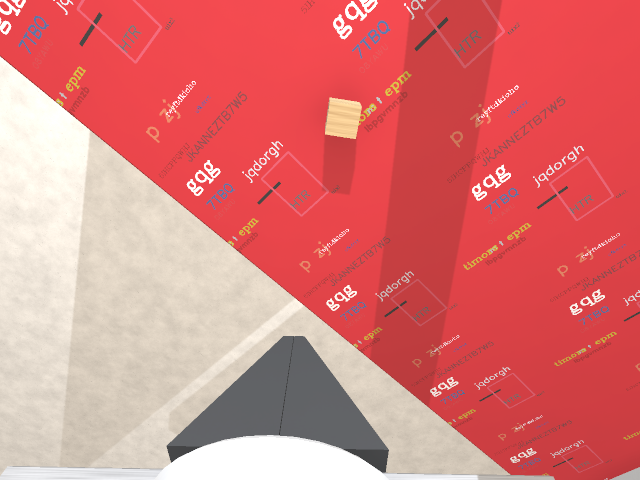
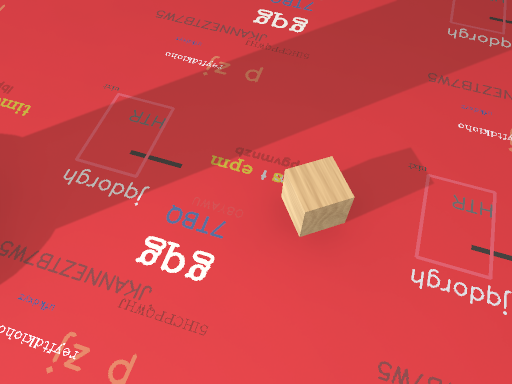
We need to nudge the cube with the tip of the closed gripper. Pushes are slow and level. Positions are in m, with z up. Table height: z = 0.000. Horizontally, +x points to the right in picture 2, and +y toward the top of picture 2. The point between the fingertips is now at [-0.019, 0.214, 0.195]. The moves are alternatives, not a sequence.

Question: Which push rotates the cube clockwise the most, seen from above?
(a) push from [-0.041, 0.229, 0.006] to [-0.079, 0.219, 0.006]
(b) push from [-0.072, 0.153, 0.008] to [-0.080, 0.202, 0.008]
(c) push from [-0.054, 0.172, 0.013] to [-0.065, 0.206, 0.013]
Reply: (b)

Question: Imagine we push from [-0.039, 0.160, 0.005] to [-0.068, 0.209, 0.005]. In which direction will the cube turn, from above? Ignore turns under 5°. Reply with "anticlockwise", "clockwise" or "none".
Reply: anticlockwise

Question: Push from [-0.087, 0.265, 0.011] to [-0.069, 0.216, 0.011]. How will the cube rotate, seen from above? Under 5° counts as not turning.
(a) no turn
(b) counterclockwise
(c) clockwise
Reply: c

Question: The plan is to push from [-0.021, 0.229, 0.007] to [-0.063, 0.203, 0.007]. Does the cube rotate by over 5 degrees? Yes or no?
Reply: Yes
